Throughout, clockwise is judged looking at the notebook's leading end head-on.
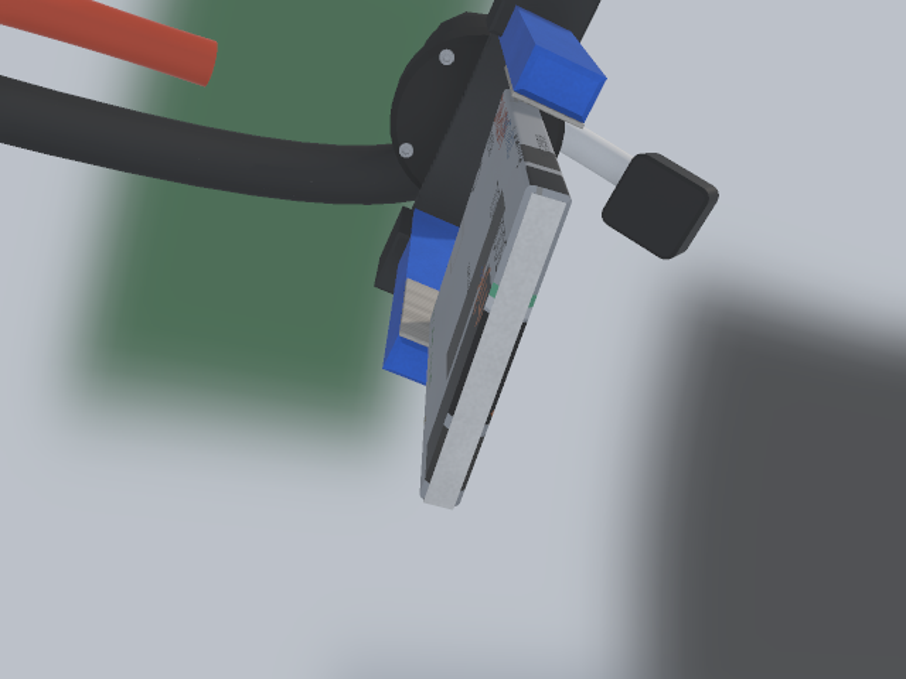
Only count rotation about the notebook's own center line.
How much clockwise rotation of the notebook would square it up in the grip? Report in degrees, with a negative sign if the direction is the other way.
7
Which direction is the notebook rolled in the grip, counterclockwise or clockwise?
counterclockwise
